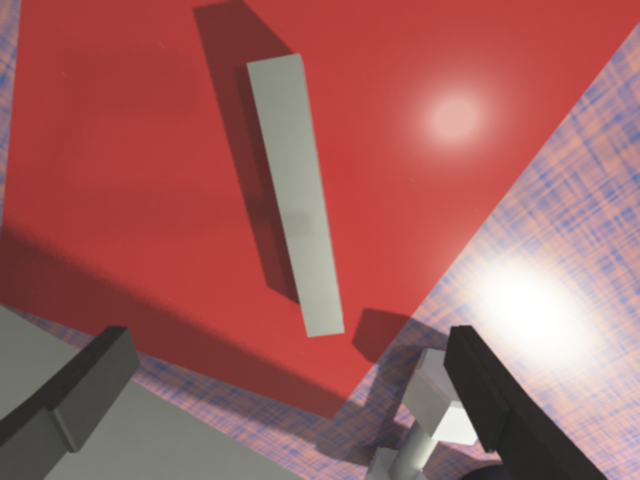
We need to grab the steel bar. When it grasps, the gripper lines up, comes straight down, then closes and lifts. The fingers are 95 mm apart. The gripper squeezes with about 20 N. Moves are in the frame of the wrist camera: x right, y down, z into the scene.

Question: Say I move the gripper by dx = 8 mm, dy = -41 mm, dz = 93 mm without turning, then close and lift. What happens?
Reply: The fingers miss it, and close on air.

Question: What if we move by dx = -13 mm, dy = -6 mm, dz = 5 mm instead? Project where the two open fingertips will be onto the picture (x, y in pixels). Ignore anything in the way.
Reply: (104, 322) and (398, 321)

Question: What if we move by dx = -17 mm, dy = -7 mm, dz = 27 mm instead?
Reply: (134, 304) and (374, 304)

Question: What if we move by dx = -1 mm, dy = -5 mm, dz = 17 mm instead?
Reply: (162, 315) and (424, 314)

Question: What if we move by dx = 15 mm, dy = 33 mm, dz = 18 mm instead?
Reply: (207, 419) and (468, 419)

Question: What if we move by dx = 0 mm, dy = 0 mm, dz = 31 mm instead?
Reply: (182, 318) and (414, 318)
